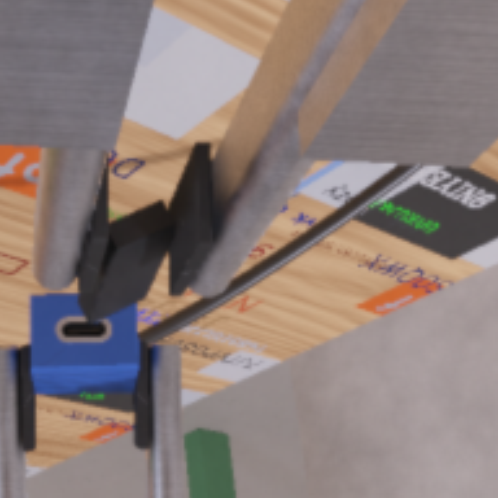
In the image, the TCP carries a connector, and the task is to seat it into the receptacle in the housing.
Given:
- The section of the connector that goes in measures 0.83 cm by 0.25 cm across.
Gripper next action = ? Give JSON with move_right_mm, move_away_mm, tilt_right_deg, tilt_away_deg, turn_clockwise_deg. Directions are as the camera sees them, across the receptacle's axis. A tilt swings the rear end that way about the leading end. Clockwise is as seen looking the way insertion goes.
{"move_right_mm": -4.3, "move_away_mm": -1.1, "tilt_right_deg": -5, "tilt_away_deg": 0, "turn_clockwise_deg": 25}
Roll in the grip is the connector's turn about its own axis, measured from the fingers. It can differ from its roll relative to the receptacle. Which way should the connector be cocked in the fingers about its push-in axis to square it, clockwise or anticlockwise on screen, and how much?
clockwise, 28°
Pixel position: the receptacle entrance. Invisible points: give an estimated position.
(83, 329)
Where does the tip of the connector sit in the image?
(107, 311)
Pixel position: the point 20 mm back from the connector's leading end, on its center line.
(120, 276)
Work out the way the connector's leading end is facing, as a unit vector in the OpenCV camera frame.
[-0.05, 0.22, 0.97]
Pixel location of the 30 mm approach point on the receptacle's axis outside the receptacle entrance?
(84, 280)
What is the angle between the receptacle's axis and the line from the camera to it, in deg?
16 degrees
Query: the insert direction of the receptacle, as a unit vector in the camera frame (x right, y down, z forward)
[0.04, 0.22, 0.97]
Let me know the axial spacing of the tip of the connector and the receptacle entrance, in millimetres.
9.4 mm
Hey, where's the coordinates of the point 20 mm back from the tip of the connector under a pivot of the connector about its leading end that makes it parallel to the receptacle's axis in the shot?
(110, 276)
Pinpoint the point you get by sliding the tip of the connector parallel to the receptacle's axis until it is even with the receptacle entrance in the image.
(105, 325)
